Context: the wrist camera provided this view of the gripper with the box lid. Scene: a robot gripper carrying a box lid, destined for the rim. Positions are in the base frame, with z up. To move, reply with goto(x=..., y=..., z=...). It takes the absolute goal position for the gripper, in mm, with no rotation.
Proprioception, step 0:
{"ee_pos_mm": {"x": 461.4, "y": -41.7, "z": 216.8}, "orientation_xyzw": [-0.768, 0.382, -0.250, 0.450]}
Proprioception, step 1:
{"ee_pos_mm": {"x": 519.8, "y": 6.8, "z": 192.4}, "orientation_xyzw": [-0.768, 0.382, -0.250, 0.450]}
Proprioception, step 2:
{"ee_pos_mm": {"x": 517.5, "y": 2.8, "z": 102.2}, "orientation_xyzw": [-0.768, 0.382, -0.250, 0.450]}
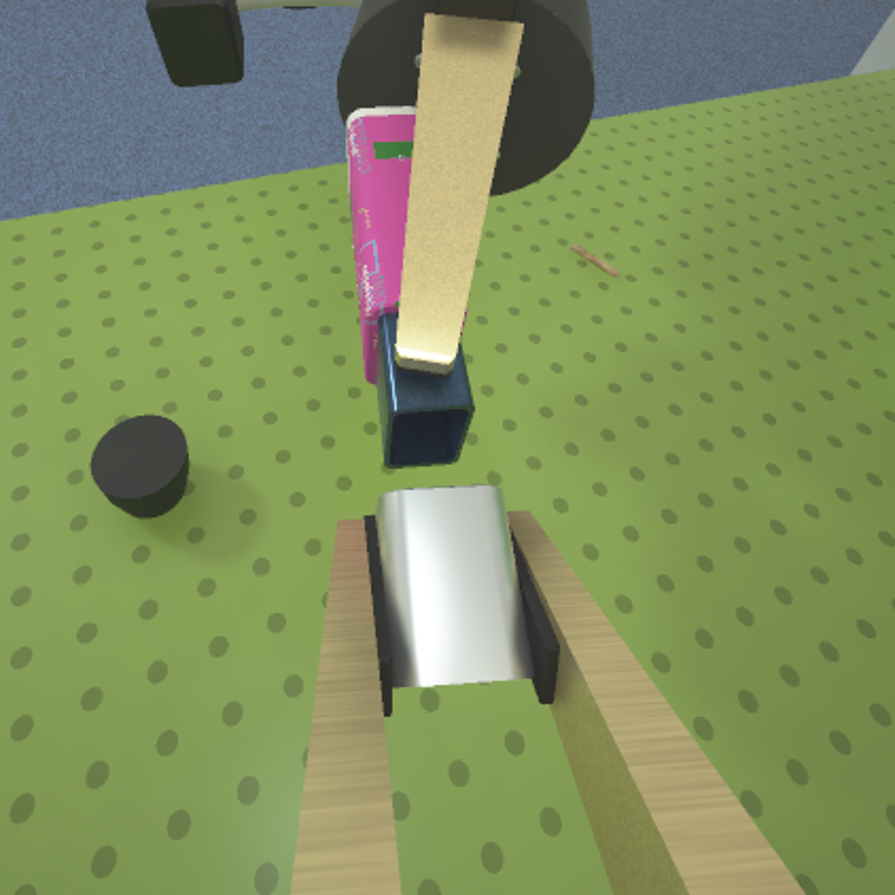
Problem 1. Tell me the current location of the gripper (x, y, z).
{"x": 517.5, "y": 2.8, "z": 102.2}

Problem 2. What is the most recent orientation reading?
[-0.768, 0.382, -0.250, 0.450]

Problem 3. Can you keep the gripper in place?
goto(x=517.5, y=2.8, z=102.2)
